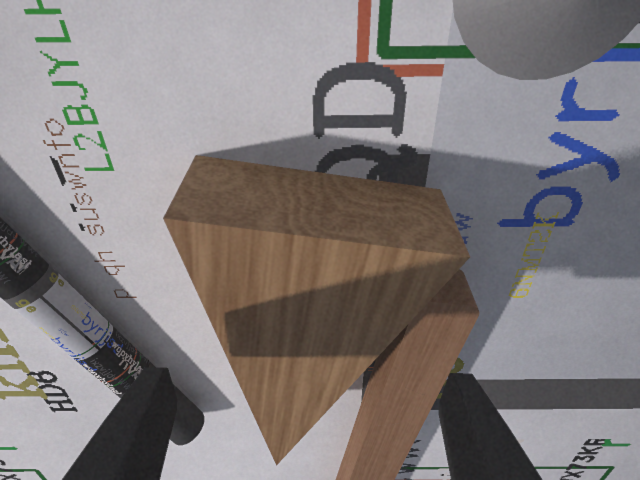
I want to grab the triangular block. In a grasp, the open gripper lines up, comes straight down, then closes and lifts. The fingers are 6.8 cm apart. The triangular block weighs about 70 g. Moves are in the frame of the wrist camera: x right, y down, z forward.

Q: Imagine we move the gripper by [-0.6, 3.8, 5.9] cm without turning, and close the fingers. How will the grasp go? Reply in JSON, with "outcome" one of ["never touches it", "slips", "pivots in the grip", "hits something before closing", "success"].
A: {"outcome": "success"}
